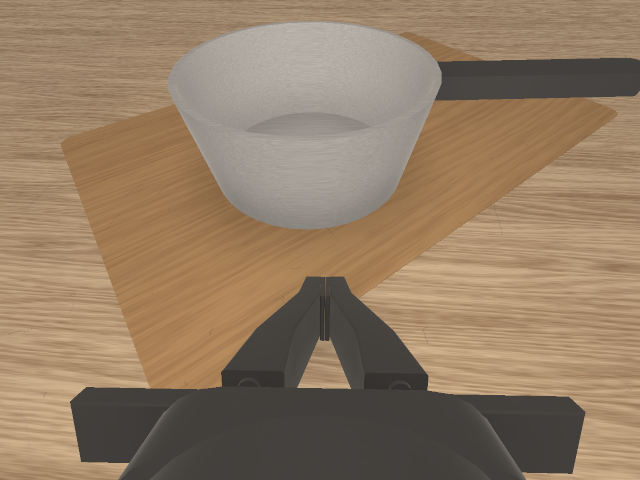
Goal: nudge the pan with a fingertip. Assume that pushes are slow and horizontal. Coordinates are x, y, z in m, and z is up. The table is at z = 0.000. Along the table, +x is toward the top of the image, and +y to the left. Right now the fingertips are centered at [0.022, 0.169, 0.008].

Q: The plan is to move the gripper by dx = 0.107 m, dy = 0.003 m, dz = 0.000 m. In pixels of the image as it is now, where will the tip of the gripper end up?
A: [319, 164]

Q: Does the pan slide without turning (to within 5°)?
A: Yes
